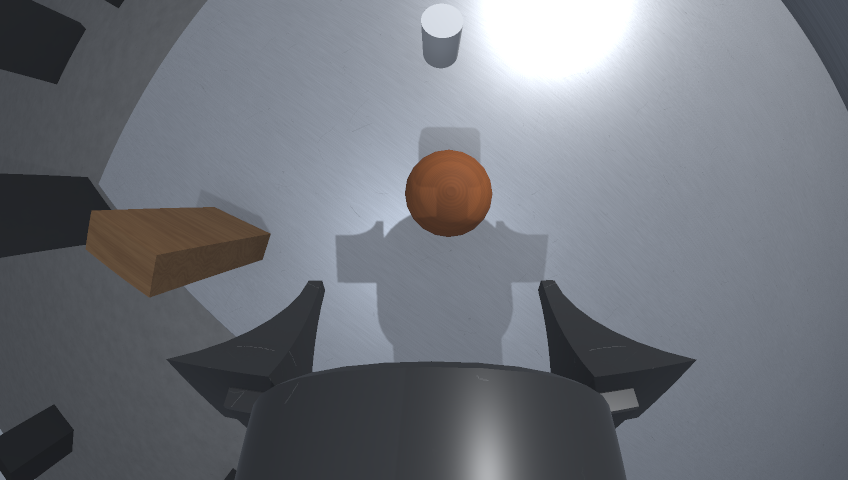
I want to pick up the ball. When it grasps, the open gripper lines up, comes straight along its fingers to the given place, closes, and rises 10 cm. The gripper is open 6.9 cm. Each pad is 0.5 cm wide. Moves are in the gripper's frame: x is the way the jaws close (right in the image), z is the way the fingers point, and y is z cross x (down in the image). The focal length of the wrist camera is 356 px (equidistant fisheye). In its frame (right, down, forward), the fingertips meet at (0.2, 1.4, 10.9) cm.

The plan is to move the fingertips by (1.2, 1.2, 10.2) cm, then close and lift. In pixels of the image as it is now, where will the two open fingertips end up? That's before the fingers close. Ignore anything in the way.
(390, 164) and (512, 165)

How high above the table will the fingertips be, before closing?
4.4 cm

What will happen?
It slips out of the fingers as they lift.
